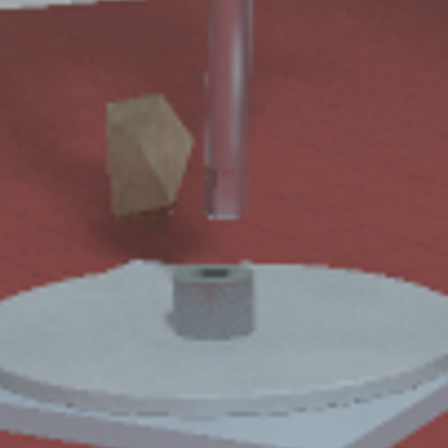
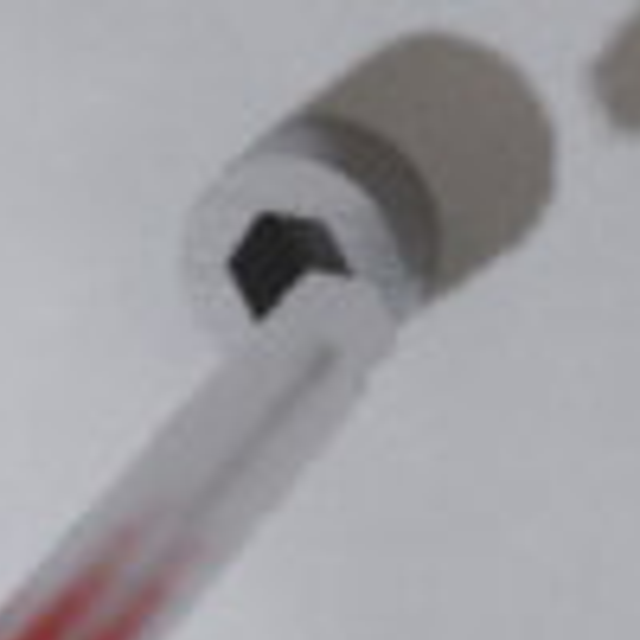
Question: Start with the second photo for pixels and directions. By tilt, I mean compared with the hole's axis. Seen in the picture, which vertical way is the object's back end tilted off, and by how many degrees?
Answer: Down, 5°

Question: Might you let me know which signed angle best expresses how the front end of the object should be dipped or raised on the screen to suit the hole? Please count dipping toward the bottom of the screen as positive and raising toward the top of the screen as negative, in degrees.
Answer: +5°

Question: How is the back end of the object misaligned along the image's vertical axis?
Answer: Tilted down

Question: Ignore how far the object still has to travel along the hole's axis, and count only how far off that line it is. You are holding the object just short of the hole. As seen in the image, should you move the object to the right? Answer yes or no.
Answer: No

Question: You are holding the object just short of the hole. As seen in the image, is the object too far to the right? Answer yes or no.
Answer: Yes

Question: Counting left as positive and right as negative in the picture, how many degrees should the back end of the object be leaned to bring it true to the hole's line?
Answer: -4°
